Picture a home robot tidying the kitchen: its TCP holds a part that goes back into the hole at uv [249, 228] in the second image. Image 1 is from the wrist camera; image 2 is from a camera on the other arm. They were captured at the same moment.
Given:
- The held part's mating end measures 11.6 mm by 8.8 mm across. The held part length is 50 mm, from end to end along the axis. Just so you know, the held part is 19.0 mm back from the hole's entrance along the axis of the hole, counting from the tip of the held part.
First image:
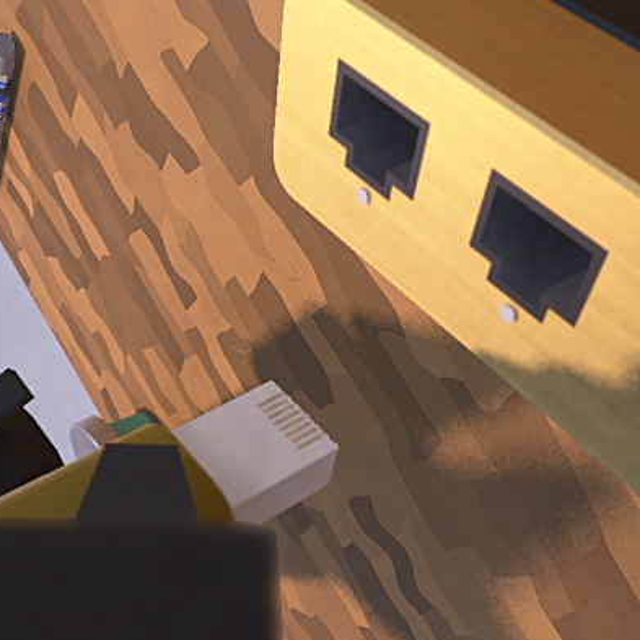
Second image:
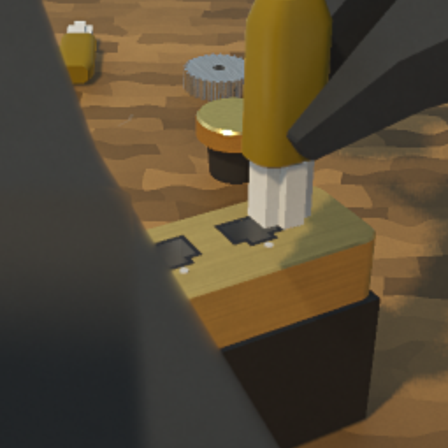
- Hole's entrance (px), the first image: [533, 248]
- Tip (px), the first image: [301, 431]
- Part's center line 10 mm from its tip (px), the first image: [230, 470]
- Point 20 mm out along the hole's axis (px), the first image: [377, 331]
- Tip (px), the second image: [279, 216]
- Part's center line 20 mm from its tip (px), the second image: [283, 131]
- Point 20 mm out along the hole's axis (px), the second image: [252, 156]
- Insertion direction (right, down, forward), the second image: [0.02, 0.89, 0.45]
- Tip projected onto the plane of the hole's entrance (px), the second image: [274, 288]
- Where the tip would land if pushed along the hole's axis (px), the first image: [425, 361]
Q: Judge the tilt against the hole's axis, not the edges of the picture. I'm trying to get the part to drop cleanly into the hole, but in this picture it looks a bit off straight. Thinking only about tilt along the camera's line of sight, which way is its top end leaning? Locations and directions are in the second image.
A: Away from the camera
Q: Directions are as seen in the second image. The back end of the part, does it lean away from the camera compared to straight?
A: Yes
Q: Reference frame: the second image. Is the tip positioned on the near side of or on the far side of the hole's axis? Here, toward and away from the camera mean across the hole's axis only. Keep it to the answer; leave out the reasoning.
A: Near side
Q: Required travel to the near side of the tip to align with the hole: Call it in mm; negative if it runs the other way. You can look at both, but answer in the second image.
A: -24
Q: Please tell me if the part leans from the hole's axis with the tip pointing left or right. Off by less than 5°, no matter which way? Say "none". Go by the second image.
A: none
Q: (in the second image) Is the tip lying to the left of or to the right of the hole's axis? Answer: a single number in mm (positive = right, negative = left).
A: 7
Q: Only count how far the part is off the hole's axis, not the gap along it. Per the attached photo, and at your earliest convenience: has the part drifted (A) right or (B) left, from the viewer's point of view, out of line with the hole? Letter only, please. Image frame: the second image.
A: A
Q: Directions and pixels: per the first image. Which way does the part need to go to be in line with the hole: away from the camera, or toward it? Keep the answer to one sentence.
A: It needs to go toward the camera.
